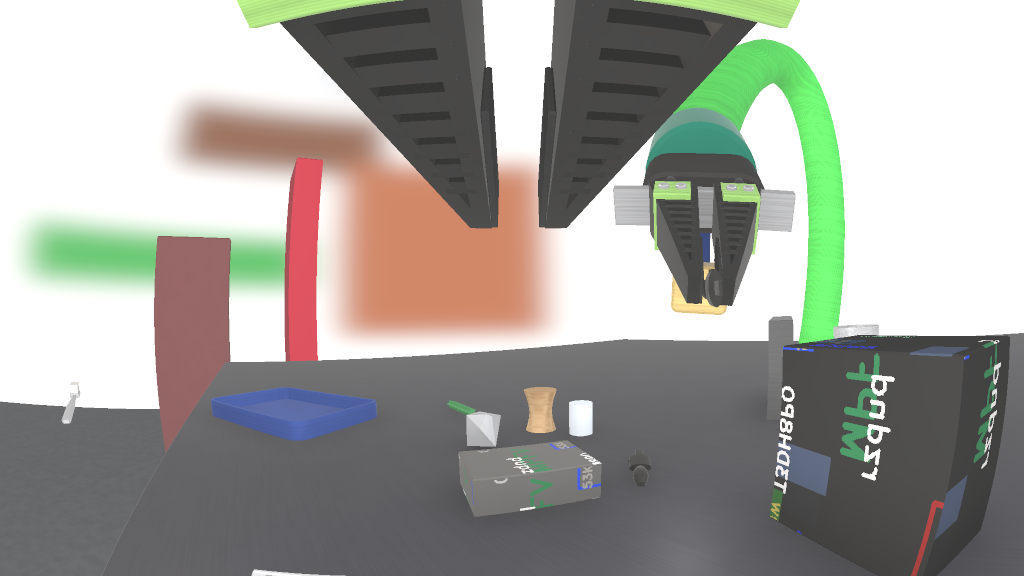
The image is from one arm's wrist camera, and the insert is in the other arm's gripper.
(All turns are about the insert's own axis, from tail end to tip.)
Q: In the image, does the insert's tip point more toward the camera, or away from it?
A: toward
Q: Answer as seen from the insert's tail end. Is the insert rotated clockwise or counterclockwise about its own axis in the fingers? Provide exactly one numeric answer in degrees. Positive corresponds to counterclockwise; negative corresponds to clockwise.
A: -7
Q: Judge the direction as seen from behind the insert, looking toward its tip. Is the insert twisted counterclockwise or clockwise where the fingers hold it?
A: clockwise
